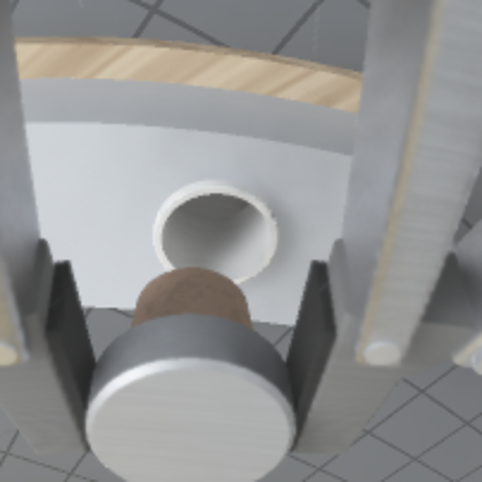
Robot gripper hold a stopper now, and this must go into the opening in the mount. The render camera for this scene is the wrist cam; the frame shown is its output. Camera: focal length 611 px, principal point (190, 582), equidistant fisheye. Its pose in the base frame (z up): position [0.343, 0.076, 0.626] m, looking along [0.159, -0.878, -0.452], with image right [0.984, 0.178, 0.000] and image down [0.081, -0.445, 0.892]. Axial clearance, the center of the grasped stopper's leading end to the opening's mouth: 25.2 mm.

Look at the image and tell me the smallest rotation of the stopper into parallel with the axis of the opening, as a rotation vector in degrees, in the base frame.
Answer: [0, 0, 0]
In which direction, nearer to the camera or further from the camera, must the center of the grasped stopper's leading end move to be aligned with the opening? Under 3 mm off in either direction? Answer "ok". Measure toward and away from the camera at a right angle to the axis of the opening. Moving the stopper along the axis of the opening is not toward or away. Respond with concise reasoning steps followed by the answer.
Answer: Leading end at (191, 312), opening at (216, 240)
Gap along the axis ≈ 25.2 mm
Pushed straight in, it lands at (191, 244)
Its miss has a component of 4.1 px further from the camera
Scale that way ≈ 3.76 px/mm
Offset = 4.1 / 3.76 = 1.1 mm
Answer: ok
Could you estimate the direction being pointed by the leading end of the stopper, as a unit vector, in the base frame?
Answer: [0.01, 0.01, -1.00]
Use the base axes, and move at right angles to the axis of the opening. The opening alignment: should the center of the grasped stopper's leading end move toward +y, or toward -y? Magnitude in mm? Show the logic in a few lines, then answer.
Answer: Move to the right ≈ 5.3 mm, along [0.98, 0.22, 0.00]
Move further from the camera ≈ -1.1 mm, along [0.22, -0.98, 0.00]
y: 5.3 × 0.22 + -1.1 × -0.98 = 2.2 mm
Answer: +y, 2.2 mm
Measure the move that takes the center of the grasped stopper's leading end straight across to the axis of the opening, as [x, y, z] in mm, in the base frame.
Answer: [4.9, 2.2, 0.0]
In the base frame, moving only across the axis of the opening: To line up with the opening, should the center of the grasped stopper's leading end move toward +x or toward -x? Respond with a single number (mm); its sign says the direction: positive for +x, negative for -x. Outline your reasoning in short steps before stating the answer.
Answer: Move to the right ≈ 5.3 mm, along [0.98, 0.22, 0.00]
Move further from the camera ≈ -1.1 mm, along [0.22, -0.98, 0.00]
x: 5.3 × 0.98 + -1.1 × 0.22 = 5.0 mm
Answer: 5.0
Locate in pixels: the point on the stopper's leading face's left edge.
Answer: (135, 314)
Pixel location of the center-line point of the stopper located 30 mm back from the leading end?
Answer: (190, 430)
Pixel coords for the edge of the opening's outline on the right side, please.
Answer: (270, 240)
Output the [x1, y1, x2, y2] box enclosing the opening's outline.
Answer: [161, 193, 270, 282]
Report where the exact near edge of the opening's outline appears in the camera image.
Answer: (215, 193)
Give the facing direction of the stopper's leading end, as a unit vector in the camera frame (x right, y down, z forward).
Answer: [0.01, -0.89, 0.45]
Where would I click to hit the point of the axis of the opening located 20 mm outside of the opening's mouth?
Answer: (219, 291)
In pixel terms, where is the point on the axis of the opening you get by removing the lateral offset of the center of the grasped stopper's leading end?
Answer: (219, 307)
